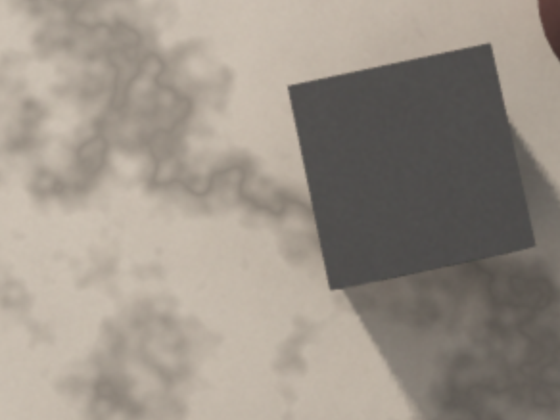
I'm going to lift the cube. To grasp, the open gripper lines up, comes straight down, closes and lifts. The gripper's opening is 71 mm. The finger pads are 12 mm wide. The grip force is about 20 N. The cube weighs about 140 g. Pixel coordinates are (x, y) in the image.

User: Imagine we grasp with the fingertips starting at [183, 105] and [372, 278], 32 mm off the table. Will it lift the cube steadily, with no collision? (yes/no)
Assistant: no
